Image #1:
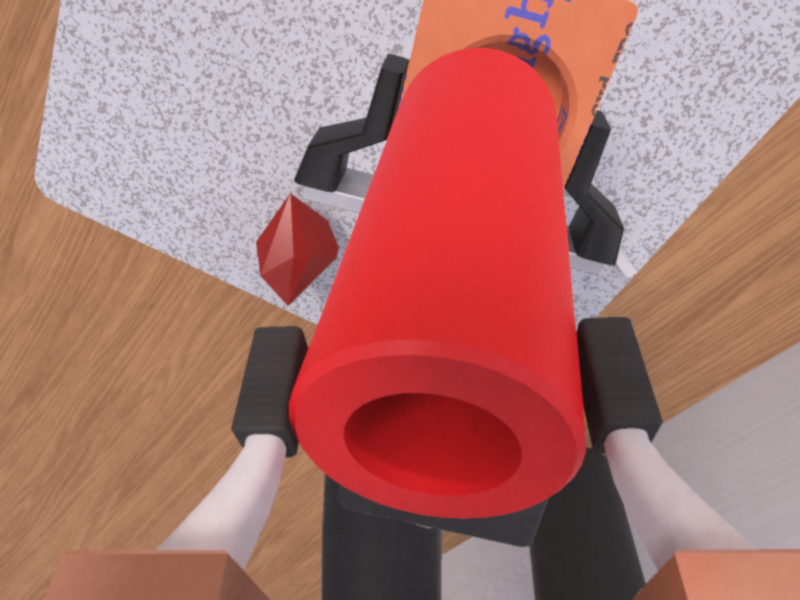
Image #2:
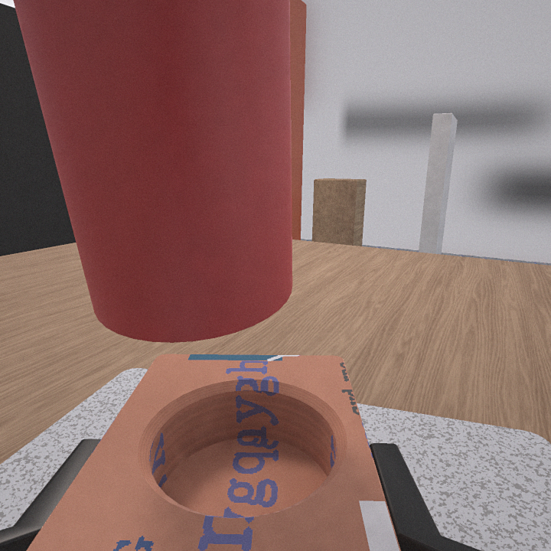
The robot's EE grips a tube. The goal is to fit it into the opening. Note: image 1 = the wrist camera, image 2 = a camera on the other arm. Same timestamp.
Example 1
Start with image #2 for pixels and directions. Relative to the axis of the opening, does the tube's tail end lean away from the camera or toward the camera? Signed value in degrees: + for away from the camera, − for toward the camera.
-10
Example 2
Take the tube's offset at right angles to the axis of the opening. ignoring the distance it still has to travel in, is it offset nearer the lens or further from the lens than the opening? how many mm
further from the lens, 4.4 mm
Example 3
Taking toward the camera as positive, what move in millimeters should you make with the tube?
4.4 mm
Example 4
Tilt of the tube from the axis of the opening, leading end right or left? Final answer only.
right
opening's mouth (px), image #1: [501, 114]
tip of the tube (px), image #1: [475, 129]
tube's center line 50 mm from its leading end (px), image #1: [457, 257]
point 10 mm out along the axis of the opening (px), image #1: [503, 124]
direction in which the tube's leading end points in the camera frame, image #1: [0.16, -0.67, 0.72]
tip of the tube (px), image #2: [196, 286]
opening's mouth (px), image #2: [244, 431]
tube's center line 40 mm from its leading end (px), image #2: [167, 56]
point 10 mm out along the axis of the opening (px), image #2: [243, 389]
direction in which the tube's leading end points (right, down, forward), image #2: [0.03, 0.90, 0.43]
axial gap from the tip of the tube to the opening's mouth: 31.2 mm
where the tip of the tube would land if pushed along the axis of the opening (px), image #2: [204, 422]
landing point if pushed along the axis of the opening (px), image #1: [474, 97]
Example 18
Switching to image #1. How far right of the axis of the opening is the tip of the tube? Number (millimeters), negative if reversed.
-8.1
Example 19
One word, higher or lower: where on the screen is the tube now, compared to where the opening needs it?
higher
